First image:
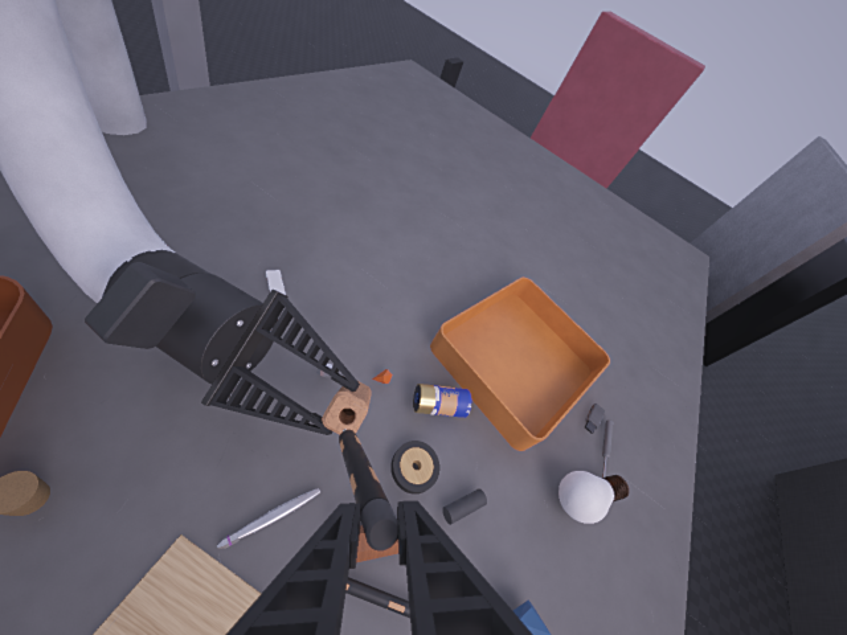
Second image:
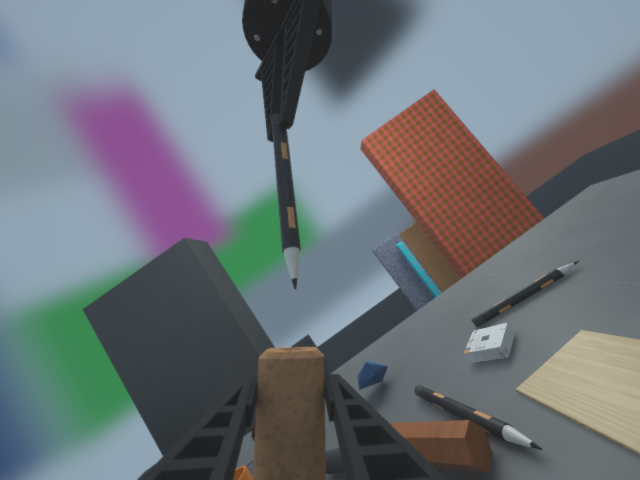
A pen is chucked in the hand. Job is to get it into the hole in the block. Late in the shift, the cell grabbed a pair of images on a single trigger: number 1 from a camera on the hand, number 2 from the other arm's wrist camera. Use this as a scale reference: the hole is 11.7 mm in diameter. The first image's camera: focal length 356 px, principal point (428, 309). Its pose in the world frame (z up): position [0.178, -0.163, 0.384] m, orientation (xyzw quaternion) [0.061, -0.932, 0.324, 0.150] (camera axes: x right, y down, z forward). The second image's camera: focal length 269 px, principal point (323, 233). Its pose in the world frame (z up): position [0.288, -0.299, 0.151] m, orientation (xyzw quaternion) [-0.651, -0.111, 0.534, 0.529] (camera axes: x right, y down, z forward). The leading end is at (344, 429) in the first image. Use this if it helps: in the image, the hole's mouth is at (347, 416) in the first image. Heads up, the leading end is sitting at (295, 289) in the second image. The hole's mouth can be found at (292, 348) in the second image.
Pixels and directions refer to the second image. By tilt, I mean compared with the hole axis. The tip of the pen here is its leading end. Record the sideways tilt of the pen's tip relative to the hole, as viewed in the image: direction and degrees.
Right, 6°
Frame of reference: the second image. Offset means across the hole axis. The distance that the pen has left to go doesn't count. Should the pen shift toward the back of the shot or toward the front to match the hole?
Toward the front
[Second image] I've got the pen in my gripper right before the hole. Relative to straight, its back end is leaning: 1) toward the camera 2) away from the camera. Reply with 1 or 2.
2
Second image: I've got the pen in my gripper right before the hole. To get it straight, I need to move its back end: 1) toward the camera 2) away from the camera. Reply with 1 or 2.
1
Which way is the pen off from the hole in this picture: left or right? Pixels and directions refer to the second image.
right
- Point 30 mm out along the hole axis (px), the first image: (342, 427)
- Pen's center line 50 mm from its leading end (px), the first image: (353, 453)
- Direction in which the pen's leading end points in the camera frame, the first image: [-0.31, 0.08, 0.95]
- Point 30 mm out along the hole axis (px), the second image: (293, 284)
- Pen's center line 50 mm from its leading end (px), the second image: (287, 207)
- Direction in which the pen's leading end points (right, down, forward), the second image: [0.14, 0.88, -0.45]
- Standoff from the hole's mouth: 28.0 mm
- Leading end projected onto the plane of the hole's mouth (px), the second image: (294, 348)
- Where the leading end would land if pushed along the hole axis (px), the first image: (348, 419)
